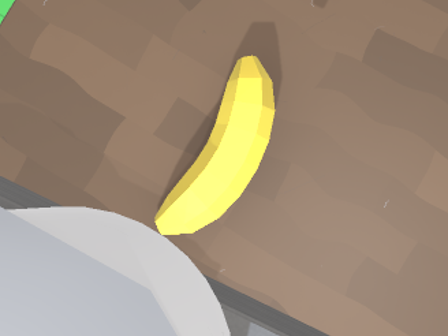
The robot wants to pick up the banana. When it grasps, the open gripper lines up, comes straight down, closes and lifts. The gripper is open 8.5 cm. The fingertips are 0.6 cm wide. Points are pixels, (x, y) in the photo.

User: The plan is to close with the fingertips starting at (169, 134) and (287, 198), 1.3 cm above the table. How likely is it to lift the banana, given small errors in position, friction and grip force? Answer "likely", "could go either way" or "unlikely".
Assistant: likely
